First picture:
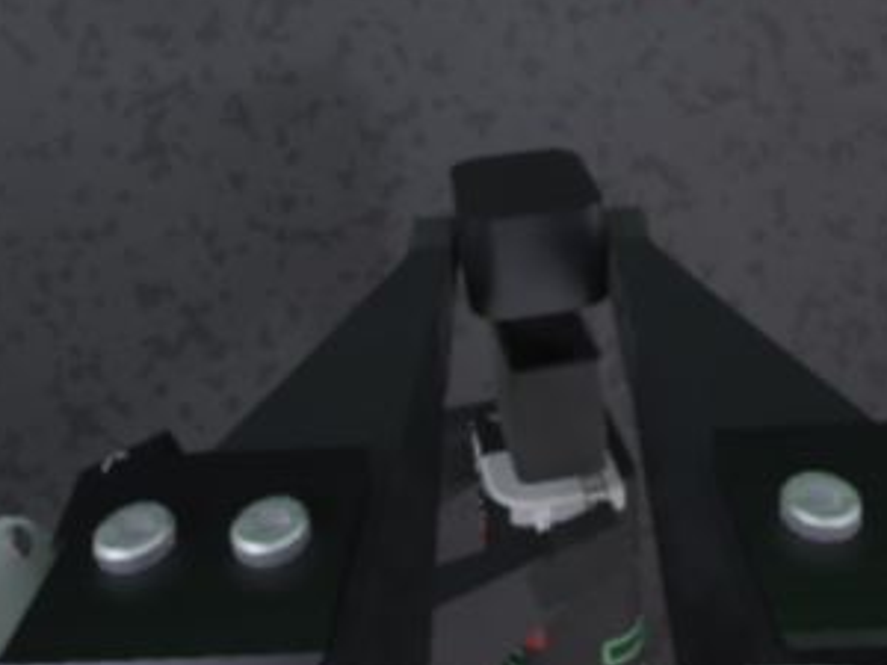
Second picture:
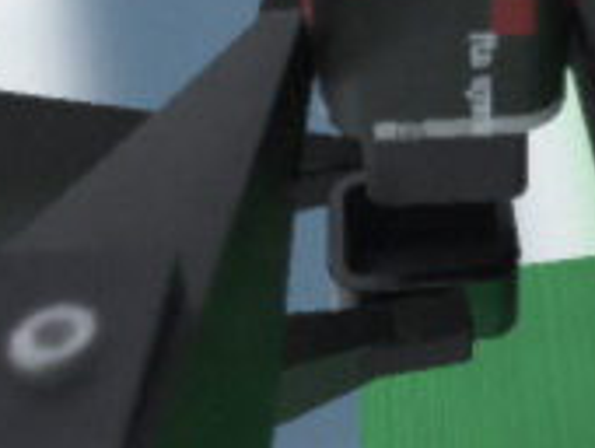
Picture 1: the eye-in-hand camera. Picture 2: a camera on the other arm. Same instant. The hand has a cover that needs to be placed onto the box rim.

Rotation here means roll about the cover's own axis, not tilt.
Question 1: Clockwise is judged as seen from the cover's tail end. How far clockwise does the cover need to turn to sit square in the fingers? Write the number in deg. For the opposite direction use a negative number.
7
